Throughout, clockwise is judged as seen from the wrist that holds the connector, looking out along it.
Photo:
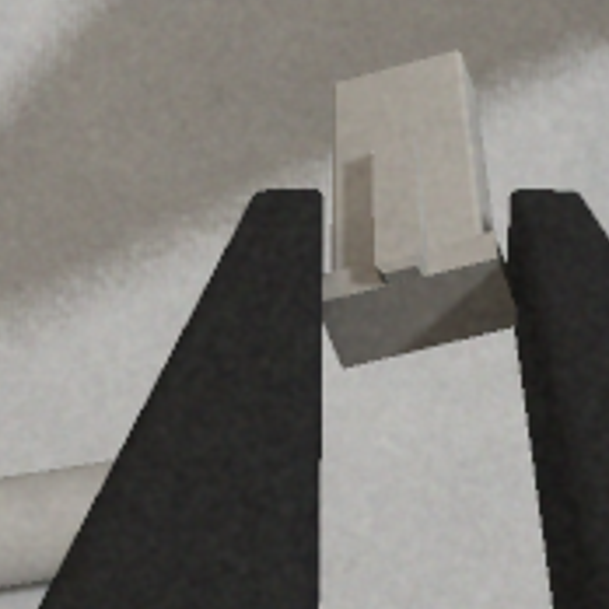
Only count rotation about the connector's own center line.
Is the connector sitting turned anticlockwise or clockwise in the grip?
anticlockwise
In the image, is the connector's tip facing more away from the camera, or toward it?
away
